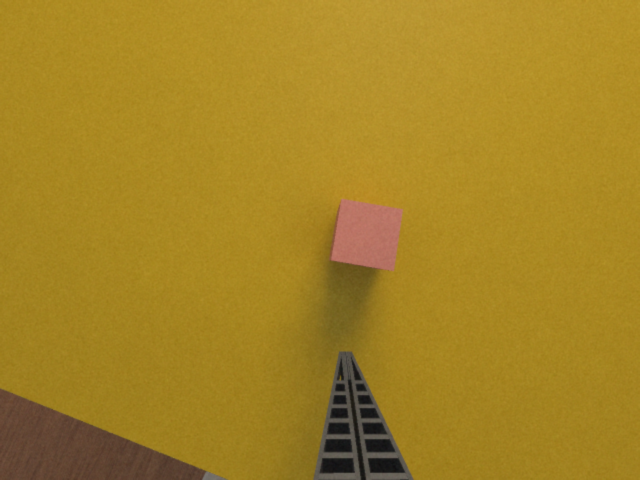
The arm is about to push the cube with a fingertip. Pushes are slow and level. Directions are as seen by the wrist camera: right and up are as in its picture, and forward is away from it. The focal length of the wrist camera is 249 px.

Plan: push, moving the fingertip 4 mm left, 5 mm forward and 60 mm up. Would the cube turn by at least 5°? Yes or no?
Yes

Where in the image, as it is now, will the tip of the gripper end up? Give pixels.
(337, 252)

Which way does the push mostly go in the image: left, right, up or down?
up
